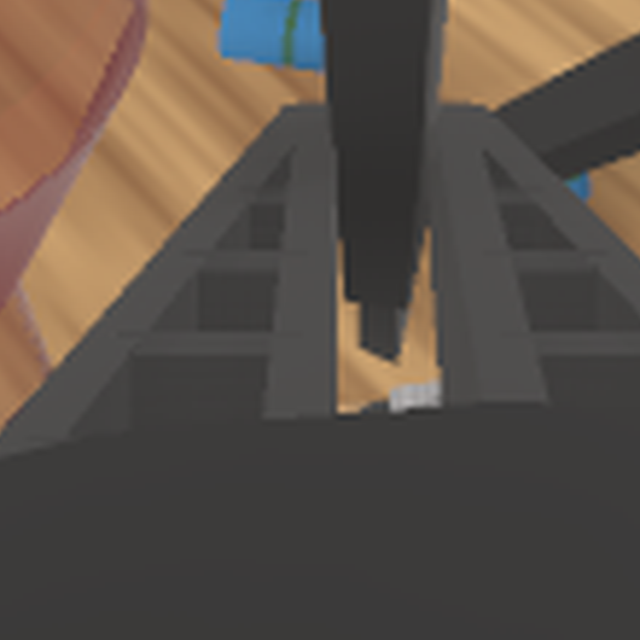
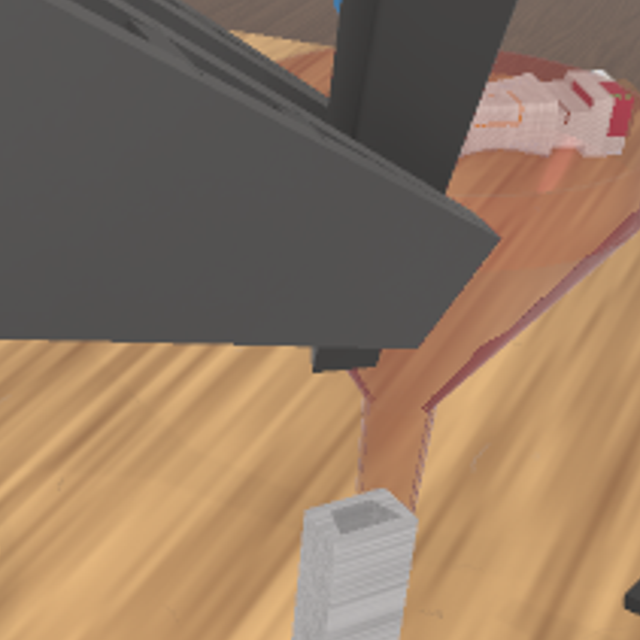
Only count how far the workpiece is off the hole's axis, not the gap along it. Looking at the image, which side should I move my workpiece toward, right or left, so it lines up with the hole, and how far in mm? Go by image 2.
Right, 4.2 mm

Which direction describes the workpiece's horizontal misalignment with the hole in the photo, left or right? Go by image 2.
Left

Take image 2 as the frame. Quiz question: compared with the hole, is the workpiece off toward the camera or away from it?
Toward it

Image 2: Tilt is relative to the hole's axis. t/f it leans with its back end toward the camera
true

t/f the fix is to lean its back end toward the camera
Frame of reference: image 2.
false

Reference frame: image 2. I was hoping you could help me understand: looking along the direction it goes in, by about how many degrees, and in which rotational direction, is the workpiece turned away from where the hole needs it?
11° clockwise

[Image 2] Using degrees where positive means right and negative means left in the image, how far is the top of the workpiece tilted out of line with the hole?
6°

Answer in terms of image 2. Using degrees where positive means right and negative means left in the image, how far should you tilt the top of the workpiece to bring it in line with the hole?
-6°
